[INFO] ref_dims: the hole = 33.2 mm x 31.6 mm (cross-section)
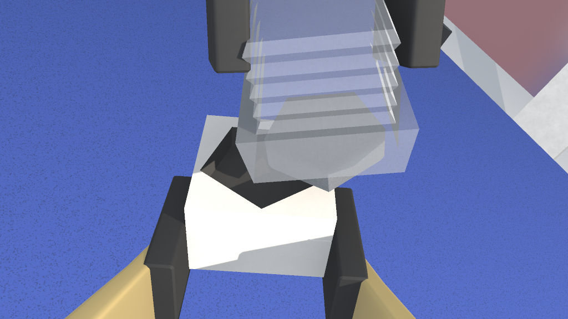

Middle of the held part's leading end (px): (325, 152)
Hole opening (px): (264, 161)
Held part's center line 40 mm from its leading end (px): (316, 8)
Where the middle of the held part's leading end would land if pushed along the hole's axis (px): (323, 163)
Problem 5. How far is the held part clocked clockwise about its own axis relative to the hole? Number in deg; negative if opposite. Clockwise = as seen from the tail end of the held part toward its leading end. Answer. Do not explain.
-0.8
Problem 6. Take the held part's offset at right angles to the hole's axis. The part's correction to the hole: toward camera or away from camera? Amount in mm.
Toward camera, 2.2 mm.
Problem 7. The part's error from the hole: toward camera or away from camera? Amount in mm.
Away from camera, 2.2 mm.
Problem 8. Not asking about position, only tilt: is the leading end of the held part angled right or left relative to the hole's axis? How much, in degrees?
Right, 10.6 degrees
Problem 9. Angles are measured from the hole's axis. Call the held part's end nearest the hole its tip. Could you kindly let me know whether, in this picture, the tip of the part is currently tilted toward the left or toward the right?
The tip is tilted toward the right.
